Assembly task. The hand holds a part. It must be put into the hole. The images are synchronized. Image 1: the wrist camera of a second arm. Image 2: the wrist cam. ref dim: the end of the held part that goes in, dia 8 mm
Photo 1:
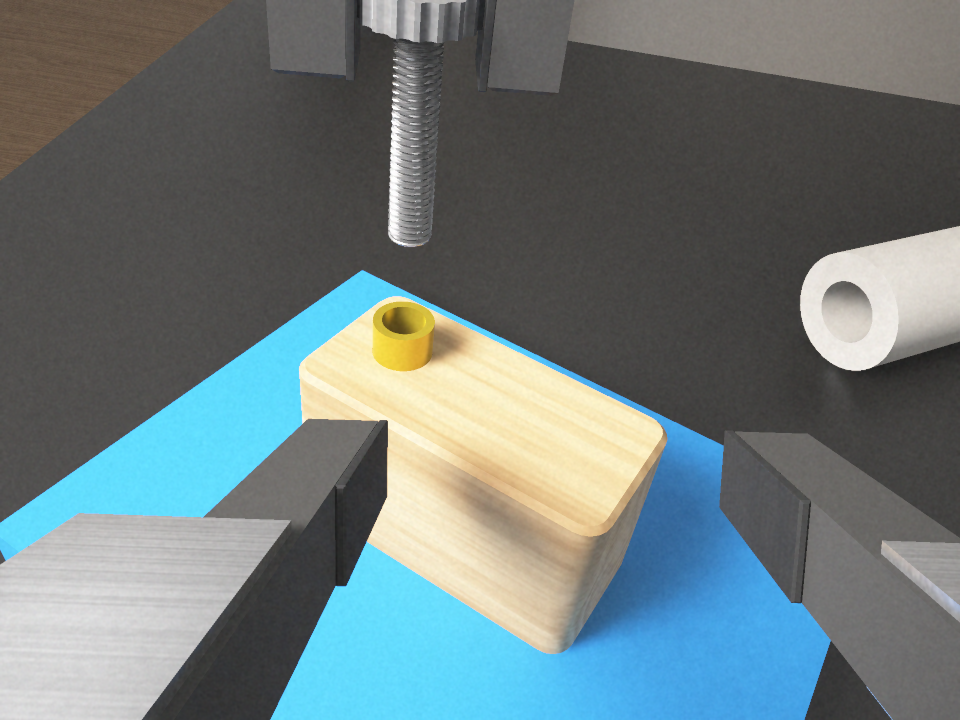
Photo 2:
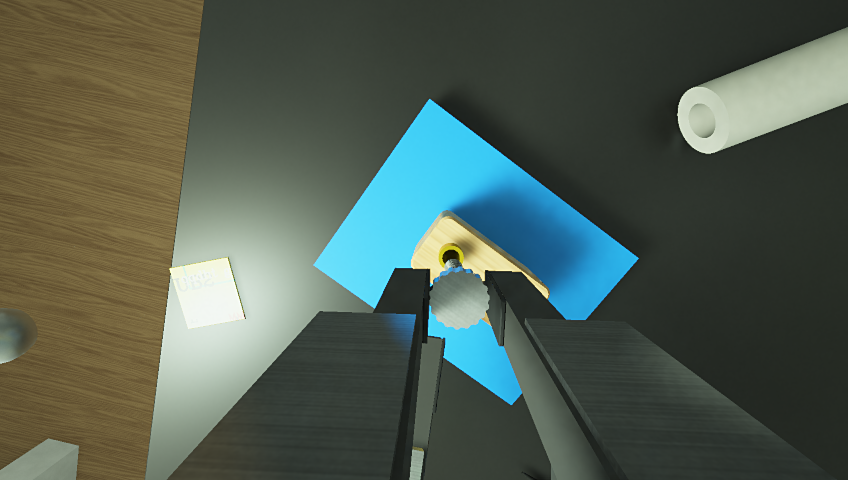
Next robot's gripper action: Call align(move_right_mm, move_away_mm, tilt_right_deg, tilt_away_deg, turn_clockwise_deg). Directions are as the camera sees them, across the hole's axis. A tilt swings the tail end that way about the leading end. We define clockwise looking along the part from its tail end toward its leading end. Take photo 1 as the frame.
align(-0.3, -0.1, 0, 0, 0)
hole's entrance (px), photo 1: [403, 320]
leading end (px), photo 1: [409, 235]
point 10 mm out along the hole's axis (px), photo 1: [405, 279]
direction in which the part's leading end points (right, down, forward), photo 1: [-0.10, 0.75, 0.66]
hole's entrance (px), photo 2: [451, 258]
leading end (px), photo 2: [453, 267]
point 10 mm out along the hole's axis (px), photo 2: [451, 262]
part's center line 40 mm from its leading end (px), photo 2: [458, 296]
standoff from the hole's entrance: 19.7 mm
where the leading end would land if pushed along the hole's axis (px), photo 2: [451, 257]
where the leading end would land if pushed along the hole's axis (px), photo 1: [405, 320]
